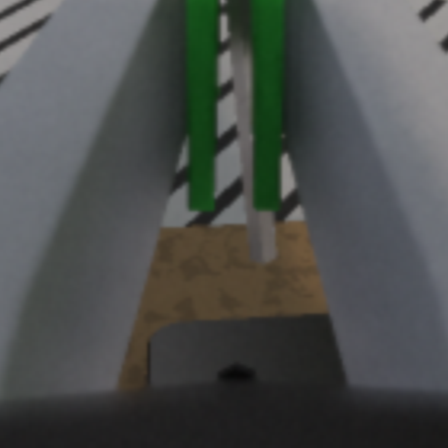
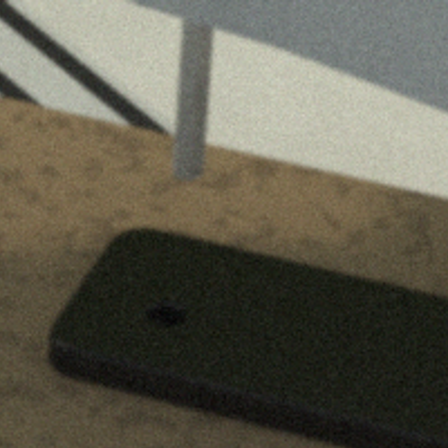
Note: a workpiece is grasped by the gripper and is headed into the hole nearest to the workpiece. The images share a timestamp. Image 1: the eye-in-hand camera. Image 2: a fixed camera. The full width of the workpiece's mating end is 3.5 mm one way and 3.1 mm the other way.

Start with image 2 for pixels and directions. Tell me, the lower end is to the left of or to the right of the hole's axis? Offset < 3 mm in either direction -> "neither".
neither
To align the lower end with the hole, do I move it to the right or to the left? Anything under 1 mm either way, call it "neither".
neither
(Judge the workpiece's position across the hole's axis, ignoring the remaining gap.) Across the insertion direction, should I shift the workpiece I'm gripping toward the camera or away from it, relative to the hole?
I should shift it toward the camera.
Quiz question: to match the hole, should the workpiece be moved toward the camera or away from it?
Toward it
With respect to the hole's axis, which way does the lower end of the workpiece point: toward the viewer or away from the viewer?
away
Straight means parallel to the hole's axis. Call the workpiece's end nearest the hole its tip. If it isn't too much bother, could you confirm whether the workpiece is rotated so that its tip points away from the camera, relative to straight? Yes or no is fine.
Yes
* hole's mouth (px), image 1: (237, 379)
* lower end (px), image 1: (263, 255)
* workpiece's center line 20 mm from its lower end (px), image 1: (248, 98)
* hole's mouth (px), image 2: (167, 313)
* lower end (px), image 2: (187, 173)
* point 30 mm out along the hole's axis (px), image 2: (191, 71)
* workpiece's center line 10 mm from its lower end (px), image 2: (193, 96)
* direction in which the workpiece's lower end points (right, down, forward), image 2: [0.07, 0.68, 0.73]
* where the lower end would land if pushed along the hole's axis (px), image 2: (175, 299)
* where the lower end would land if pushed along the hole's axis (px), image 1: (261, 376)
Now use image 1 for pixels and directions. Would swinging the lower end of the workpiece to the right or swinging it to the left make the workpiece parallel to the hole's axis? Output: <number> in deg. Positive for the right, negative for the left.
-5
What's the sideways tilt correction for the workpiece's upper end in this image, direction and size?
Right, 5°
